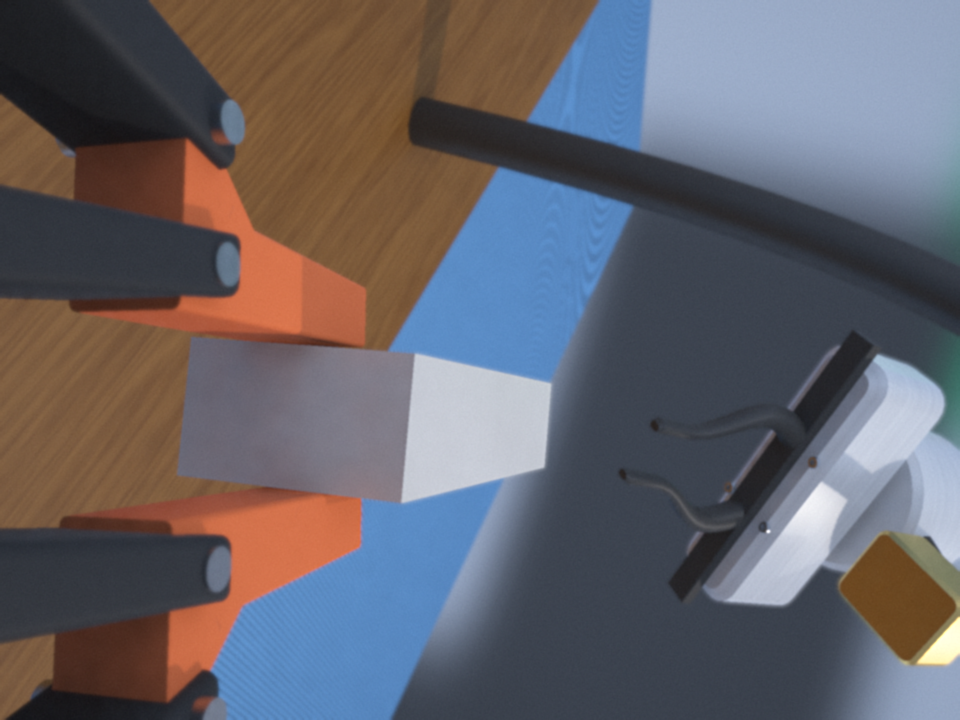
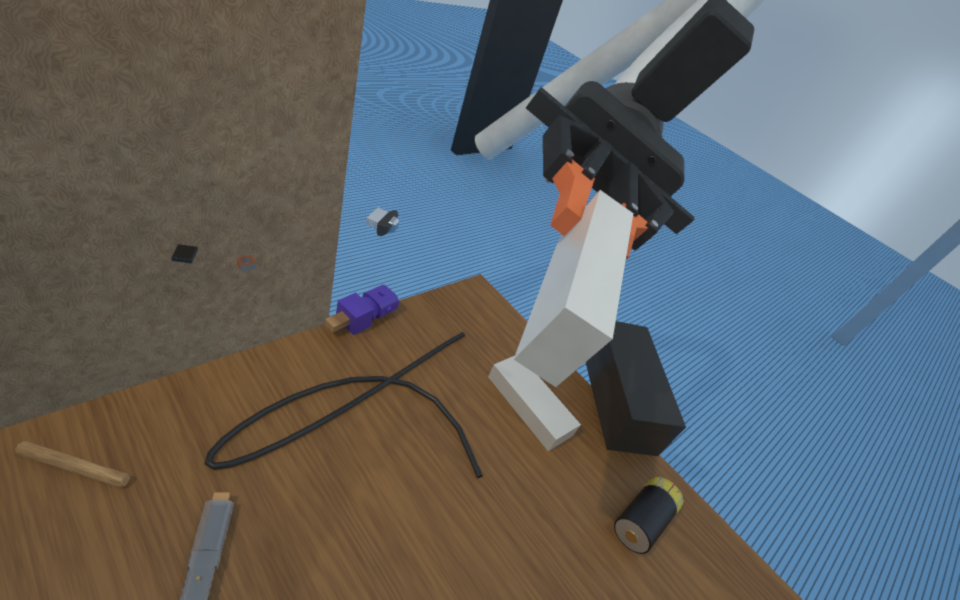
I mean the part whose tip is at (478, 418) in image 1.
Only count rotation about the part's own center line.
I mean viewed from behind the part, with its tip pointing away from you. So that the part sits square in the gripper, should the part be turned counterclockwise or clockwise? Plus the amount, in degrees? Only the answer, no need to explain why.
Counterclockwise, 4.5 degrees
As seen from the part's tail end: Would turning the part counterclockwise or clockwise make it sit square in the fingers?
Counterclockwise
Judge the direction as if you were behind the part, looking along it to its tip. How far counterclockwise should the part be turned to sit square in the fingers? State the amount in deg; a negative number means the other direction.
+4.5
